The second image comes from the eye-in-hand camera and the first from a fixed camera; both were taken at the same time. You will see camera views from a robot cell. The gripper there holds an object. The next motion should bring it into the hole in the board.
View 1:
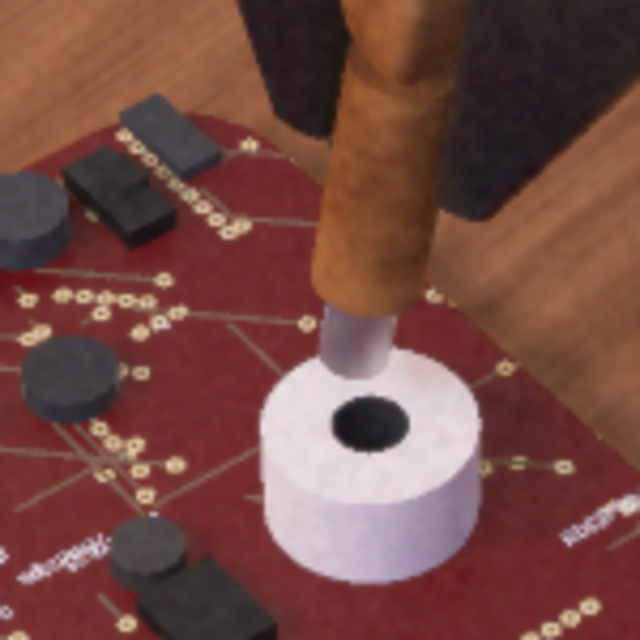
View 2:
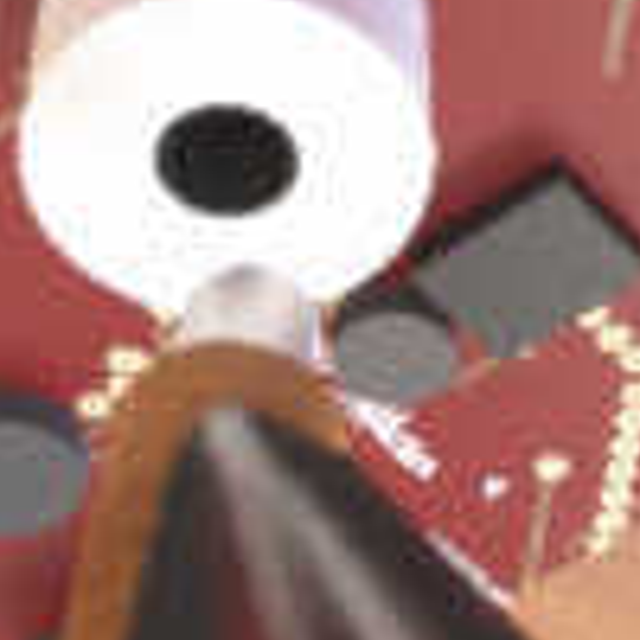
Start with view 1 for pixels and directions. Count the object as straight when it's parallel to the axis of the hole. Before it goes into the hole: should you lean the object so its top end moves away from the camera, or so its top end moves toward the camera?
toward
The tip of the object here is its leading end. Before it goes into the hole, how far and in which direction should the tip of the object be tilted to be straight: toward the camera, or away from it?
3° away from the camera
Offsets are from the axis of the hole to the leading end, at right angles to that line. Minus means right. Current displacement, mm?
1.1 mm
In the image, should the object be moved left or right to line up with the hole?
Right
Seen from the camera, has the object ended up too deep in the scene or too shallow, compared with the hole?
Too shallow
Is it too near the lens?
Yes
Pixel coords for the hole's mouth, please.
(369, 424)
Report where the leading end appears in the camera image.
(353, 357)
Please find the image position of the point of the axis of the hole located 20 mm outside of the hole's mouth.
(366, 223)
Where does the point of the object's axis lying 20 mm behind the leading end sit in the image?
(393, 138)
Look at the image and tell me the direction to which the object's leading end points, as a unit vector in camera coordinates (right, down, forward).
[-0.07, 0.70, 0.71]
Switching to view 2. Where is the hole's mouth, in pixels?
(226, 161)
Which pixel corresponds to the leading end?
(251, 319)
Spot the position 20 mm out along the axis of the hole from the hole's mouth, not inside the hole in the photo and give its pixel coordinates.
(206, 539)
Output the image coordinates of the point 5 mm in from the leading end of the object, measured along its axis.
(237, 397)
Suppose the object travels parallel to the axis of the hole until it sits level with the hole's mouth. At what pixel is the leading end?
(256, 182)
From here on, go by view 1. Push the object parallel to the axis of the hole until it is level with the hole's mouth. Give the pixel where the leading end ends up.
(355, 435)
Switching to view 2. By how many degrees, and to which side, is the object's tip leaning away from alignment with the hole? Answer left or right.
4 degrees, right
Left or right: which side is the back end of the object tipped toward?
Left
